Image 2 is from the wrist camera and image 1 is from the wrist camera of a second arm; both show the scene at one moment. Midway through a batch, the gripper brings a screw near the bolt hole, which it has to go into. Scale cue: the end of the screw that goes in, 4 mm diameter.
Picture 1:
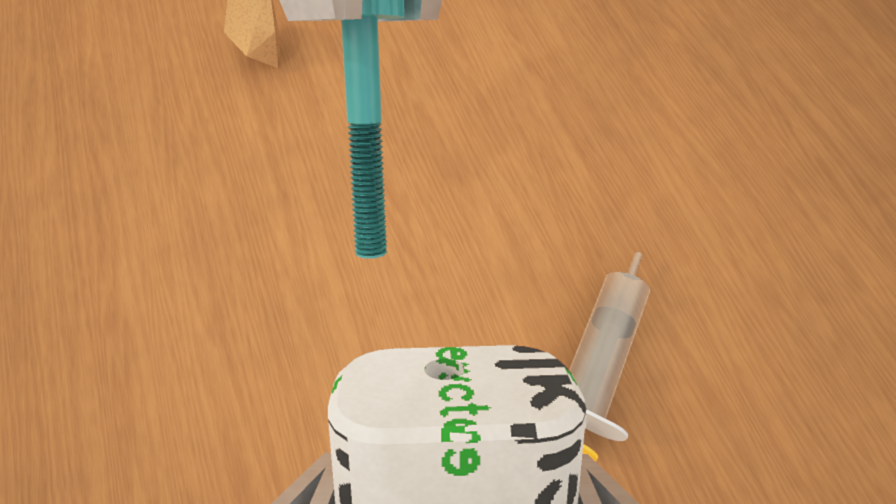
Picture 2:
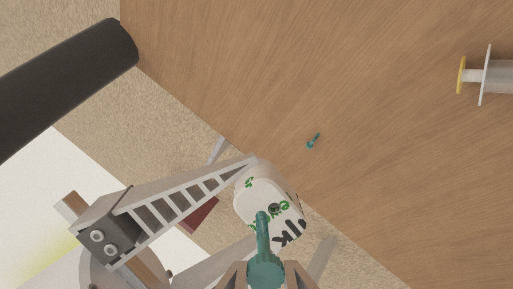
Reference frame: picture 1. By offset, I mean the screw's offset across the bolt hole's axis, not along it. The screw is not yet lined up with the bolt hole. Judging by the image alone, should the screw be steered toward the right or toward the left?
Toward the right
